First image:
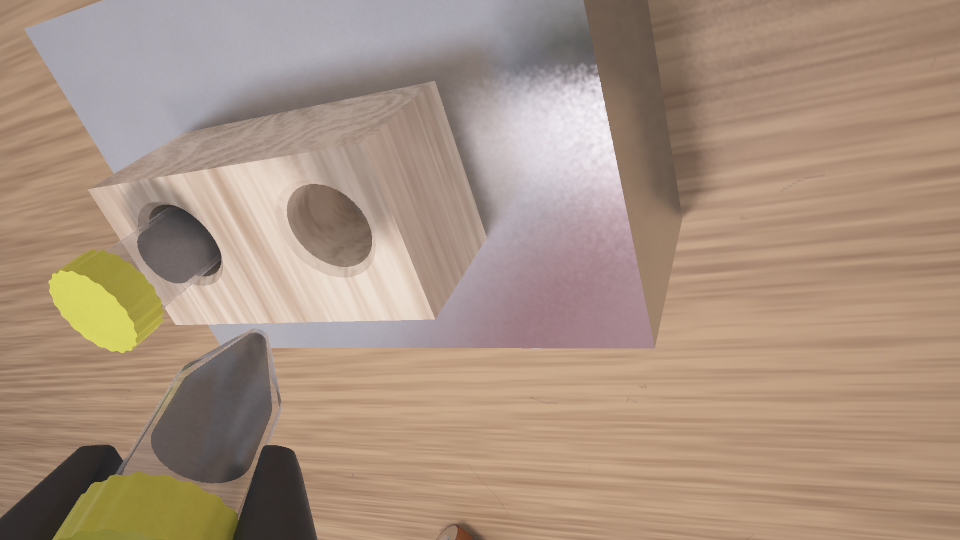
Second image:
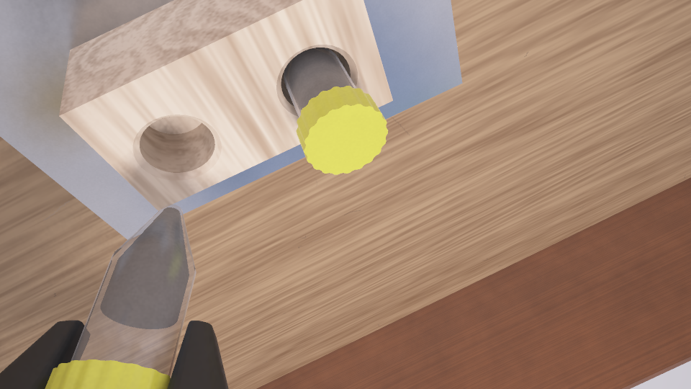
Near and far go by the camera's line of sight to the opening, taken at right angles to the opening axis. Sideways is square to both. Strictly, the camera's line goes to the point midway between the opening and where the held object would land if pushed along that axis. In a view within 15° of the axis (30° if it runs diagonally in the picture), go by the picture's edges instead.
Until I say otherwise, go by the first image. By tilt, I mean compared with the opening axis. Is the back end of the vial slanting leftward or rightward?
It slants rightward.
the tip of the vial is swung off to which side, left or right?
left
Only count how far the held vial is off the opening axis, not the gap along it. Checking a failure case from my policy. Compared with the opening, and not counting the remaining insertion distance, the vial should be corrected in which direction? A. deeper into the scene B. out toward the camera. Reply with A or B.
B
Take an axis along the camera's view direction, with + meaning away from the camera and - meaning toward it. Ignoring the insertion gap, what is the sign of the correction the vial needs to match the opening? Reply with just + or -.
-
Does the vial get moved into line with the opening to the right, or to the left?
left
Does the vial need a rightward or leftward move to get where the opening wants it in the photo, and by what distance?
Leftward, 5.3 mm
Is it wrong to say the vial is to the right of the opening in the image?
No
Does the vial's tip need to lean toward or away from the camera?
It needs to lean toward the camera.
